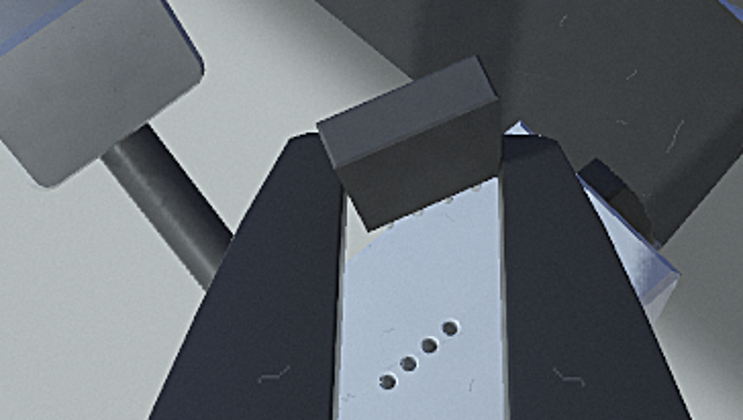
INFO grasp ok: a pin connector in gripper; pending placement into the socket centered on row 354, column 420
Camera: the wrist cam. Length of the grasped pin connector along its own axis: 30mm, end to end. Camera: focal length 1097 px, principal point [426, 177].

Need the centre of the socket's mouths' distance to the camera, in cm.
14.1 cm

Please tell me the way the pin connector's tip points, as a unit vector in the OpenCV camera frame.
[0.08, 0.29, 0.95]

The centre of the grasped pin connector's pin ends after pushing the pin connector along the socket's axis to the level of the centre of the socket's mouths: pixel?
[436, 279]

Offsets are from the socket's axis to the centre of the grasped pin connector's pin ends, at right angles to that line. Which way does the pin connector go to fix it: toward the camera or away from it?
Toward the camera, 9.7 mm.

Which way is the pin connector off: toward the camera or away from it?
Away from the camera, 9.7 mm.

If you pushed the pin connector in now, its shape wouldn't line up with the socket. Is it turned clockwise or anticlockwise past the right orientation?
It's turned clockwise past it.

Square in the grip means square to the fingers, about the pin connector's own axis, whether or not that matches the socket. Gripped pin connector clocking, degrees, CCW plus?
+23.7°

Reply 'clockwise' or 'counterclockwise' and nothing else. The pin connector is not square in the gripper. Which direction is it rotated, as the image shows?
counterclockwise

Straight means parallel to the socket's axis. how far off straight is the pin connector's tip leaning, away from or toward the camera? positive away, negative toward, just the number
+7.6°

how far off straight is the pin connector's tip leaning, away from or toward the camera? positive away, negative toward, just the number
+7.6°

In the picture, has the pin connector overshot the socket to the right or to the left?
It has overshot to the right.

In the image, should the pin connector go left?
Yes
